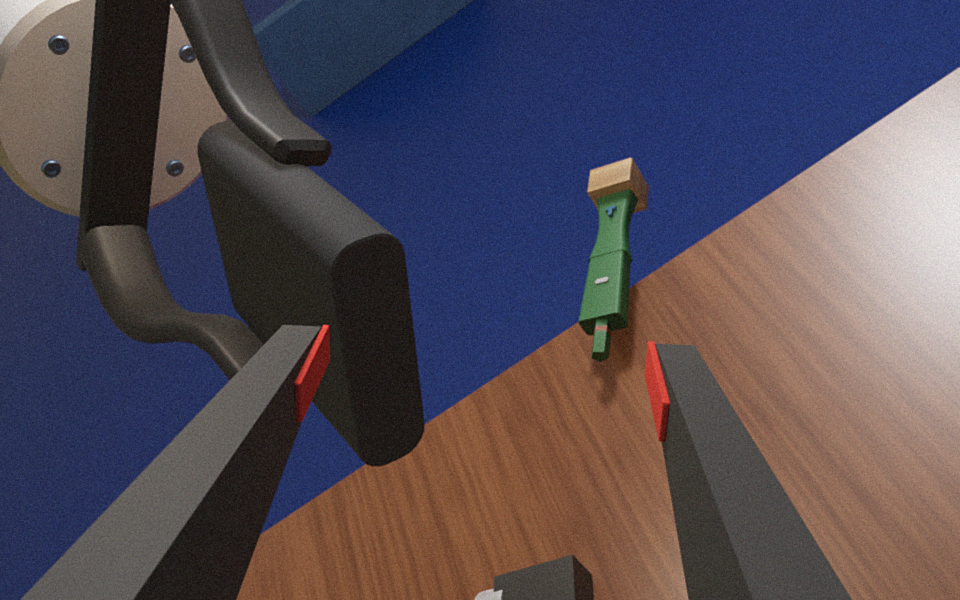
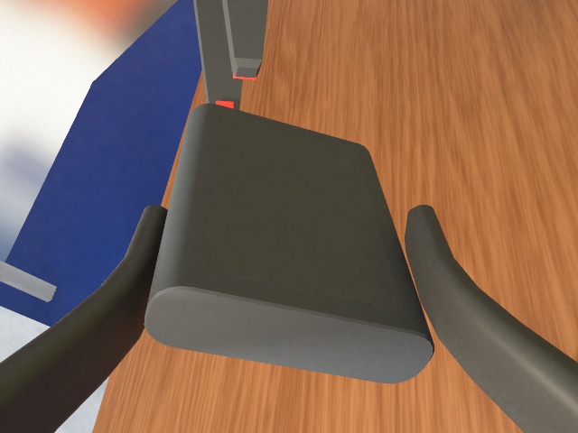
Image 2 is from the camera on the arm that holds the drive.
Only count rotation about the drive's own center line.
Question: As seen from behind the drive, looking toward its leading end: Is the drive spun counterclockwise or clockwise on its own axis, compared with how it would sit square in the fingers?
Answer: Clockwise
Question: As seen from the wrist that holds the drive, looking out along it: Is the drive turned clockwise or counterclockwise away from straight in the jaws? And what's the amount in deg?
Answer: Clockwise, 18°
